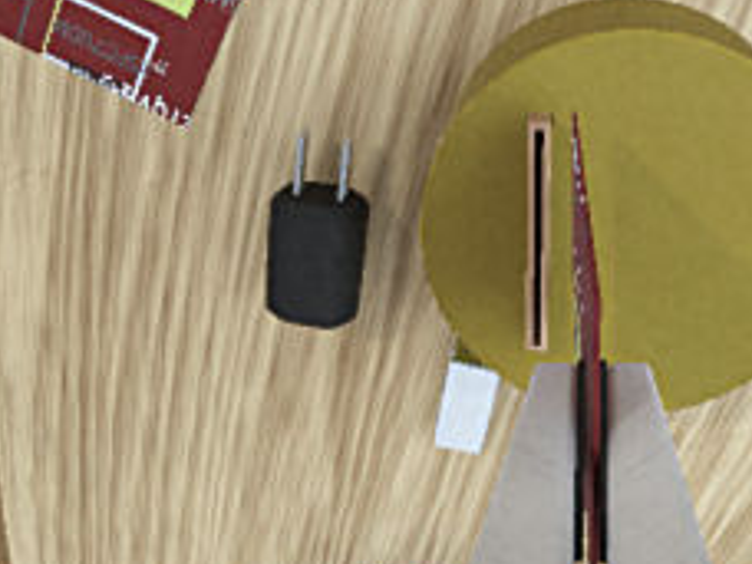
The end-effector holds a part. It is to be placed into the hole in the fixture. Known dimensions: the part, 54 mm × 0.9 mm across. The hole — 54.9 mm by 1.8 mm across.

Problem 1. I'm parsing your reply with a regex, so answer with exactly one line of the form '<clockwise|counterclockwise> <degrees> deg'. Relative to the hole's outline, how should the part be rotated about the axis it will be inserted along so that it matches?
clockwise 2 deg
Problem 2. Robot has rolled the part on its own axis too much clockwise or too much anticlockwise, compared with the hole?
anticlockwise
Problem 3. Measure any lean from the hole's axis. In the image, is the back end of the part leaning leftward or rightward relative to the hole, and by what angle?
Rightward, 2°
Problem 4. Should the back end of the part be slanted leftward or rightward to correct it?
It should be slanted leftward.
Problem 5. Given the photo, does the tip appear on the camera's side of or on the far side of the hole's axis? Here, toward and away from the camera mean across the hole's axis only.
camera's side
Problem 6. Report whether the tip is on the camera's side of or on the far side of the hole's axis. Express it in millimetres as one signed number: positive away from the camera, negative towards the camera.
-6.8
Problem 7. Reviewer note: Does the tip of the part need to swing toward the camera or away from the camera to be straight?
The tip needs to swing 2° toward the camera.
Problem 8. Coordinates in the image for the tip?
[574, 231]
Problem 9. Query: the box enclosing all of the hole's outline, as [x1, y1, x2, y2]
[532, 131, 543, 344]
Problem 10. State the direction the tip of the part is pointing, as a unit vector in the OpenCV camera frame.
[-0.03, -0.53, 0.85]
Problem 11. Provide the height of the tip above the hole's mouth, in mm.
7.1
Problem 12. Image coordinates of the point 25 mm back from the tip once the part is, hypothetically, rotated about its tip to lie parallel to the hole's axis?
[575, 285]
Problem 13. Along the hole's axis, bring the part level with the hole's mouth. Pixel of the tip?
[574, 217]
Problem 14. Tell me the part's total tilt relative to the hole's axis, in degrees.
3
